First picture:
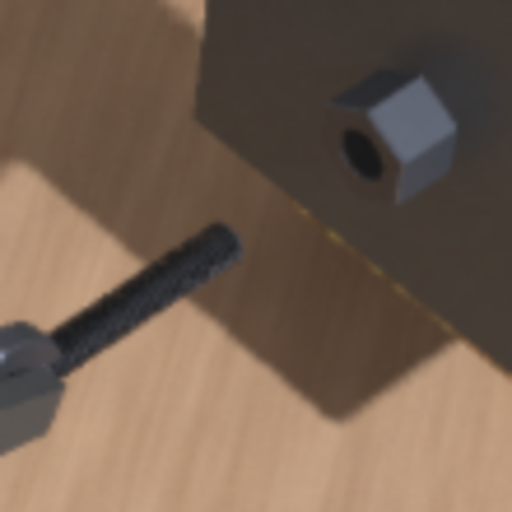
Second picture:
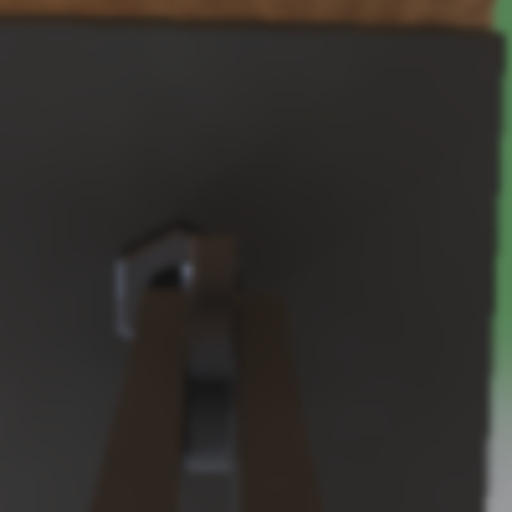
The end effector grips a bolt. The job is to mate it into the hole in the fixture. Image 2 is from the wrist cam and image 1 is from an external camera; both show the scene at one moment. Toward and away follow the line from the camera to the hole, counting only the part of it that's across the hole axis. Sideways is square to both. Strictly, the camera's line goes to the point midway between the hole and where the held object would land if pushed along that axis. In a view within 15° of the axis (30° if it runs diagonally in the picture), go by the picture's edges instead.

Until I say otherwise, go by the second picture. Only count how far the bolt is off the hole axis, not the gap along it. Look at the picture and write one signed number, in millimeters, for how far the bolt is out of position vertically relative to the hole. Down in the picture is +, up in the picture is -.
-6.0 mm
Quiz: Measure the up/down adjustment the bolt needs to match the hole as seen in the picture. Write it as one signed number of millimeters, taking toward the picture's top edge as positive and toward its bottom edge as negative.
-6.0 mm
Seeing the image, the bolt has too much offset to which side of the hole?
The right
